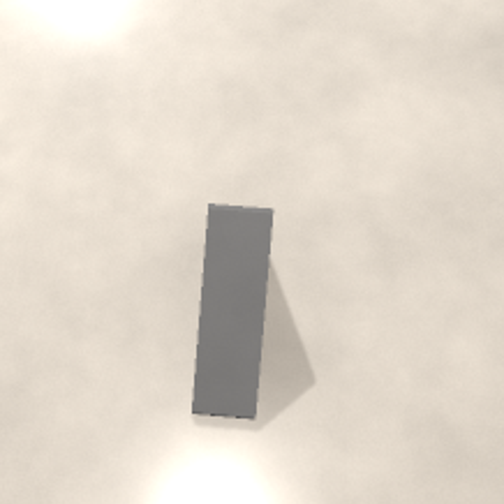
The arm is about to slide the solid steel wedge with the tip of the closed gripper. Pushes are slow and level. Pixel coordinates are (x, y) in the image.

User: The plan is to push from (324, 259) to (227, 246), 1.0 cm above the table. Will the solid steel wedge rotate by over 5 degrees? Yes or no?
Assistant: Yes
